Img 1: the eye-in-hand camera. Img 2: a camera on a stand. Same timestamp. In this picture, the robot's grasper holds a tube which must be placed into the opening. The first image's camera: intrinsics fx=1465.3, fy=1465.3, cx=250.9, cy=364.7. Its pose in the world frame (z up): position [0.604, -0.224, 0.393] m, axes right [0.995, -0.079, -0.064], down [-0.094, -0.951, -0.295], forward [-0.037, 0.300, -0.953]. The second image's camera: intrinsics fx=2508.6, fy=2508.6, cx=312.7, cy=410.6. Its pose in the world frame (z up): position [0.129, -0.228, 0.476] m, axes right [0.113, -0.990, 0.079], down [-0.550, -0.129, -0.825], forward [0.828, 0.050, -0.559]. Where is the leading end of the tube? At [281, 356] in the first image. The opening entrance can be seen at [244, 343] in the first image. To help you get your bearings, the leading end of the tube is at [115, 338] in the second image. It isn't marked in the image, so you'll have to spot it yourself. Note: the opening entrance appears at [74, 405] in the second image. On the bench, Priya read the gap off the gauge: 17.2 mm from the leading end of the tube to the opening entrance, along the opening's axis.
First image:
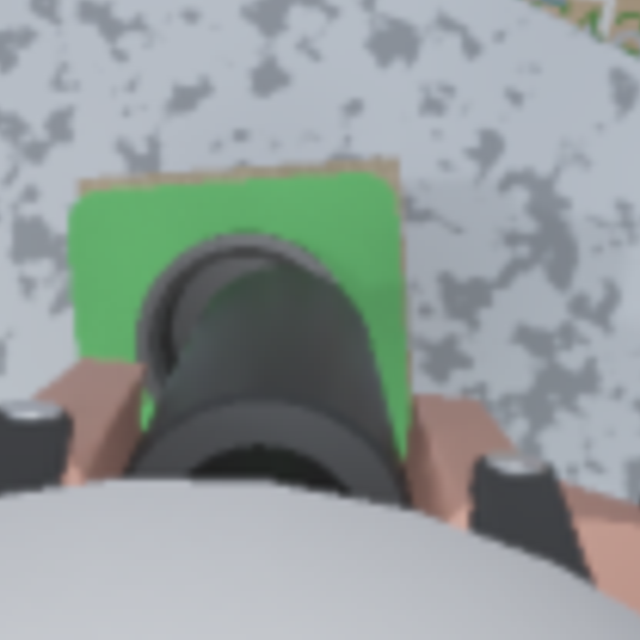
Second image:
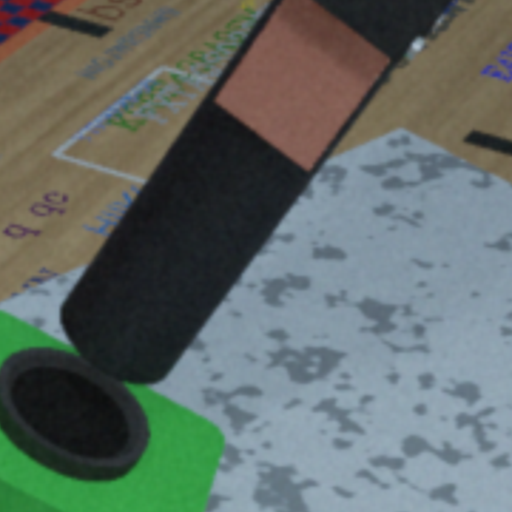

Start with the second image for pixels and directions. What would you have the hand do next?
Swing the tube's rear end 4° to the left, pivoting on its tip. Shift the tube 6.6 mm nearer to the camera. Then slide it straight in.
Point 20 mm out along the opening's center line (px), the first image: [239, 356]
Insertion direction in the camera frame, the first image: [0.04, -0.12, 0.99]
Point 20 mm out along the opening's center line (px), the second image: [112, 343]
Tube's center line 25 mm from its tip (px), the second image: [170, 260]
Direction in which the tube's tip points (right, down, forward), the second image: [-0.53, 0.66, 0.53]
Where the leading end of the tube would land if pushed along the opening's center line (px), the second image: [83, 391]
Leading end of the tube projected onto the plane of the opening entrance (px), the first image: [283, 345]
